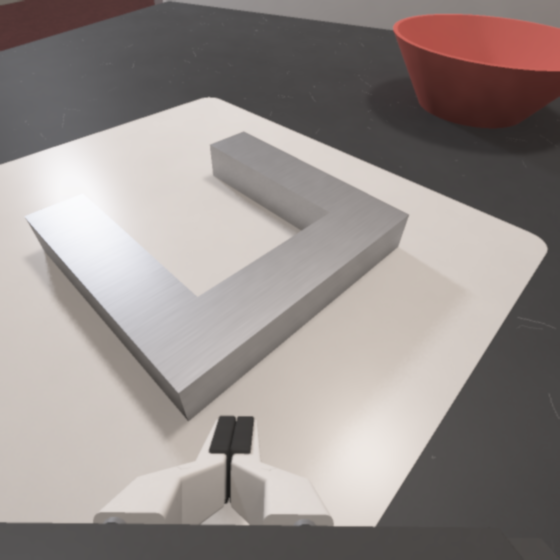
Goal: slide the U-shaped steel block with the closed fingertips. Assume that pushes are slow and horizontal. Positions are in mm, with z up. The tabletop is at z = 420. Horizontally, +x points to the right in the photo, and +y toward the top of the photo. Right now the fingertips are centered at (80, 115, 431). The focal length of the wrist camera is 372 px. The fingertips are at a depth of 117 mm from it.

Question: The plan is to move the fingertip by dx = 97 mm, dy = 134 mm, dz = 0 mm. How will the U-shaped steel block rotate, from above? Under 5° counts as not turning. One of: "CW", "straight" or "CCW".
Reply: straight

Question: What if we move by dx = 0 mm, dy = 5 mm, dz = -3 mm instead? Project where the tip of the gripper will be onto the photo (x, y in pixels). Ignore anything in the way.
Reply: (238, 428)
